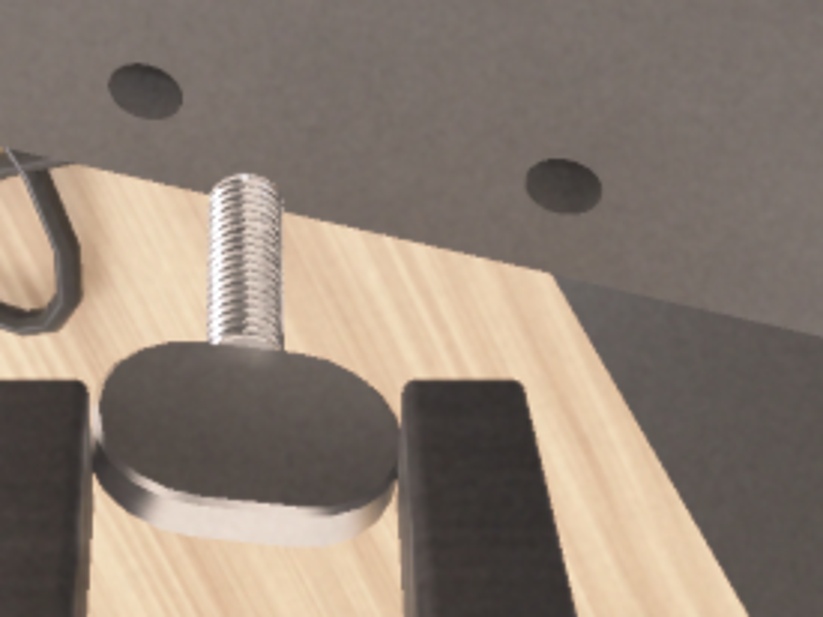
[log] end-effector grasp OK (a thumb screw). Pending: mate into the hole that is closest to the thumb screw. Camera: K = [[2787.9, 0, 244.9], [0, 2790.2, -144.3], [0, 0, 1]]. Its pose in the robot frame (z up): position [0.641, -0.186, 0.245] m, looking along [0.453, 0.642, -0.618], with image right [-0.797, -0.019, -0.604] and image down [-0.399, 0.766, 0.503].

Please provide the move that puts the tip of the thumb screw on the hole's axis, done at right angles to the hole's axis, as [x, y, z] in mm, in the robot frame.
[6.6, 0.1, 2.9]

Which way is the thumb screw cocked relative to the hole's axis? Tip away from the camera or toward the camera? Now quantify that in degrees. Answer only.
8° away

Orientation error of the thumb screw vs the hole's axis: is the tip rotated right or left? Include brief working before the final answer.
Tip at (245, 199)
20 mm back along its center line: (245, 485)
If it were straight, that would be at (150, 499)
The difference has a component of 84.4 px right
At about 21.11 px/mm, that's 84.4 / 21.11 = 4.0 mm
Its tail end leans asin(4.0 / 20) = 12° that way, so its tip points left
Answer: Left

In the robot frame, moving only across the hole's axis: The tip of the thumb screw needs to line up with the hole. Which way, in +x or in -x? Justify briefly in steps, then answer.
Move right ≈ -7.0 mm, along [-0.89, 0.22, -0.40]
Move away from the camera ≈ 1.6 mm, along [0.20, 0.98, 0.09]
x: -7.0 × -0.89 + 1.6 × 0.2 = 6.6 mm
Answer: +x

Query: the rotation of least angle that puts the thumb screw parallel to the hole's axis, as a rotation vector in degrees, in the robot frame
[-5, 13, -2]

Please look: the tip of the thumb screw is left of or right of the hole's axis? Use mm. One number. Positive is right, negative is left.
7.0

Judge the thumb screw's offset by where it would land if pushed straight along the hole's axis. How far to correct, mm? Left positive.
7.0 mm

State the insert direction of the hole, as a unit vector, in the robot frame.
[0.41, 0.00, -0.91]

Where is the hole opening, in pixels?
(145, 91)

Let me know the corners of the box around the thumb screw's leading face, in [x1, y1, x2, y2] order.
[207, 170, 282, 227]

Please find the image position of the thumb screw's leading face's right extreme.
(281, 206)

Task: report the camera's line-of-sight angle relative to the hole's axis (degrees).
47

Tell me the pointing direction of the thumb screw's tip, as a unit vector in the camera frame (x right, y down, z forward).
[0.00, -0.57, 0.82]

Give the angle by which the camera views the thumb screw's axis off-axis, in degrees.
42

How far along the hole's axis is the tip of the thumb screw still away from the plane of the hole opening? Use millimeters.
6.5 mm

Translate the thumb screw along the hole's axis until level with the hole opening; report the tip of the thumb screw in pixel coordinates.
(272, 114)

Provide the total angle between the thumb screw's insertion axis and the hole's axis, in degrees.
14
